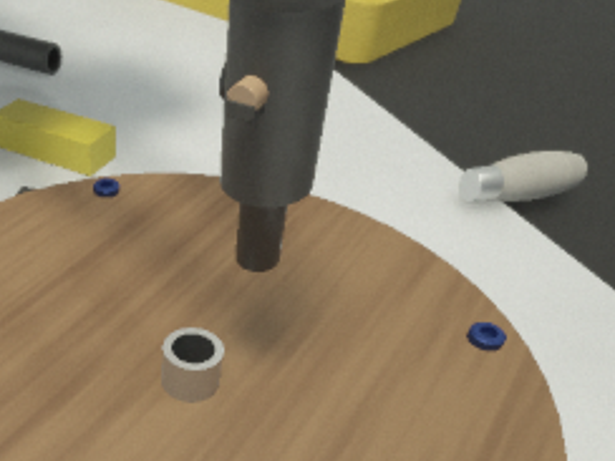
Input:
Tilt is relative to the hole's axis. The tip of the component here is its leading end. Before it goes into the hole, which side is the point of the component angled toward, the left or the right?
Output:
It's angled toward the right.
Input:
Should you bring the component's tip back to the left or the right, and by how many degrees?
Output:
The left, 3.1°
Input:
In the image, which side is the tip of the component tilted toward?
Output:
Right
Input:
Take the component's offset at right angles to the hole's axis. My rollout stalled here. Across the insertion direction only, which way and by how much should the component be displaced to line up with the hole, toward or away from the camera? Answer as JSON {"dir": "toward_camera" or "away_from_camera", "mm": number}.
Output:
{"dir": "toward_camera", "mm": 5}
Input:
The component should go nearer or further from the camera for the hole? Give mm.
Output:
Nearer, 5 mm.
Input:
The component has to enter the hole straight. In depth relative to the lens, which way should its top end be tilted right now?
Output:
Away from the lens
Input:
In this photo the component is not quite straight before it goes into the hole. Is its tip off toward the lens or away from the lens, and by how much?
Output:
Away from the lens, 2.9°
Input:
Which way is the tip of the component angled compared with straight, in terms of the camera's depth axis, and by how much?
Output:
Away from the camera, 2.9°
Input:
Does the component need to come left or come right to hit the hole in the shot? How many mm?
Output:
Left, 9 mm
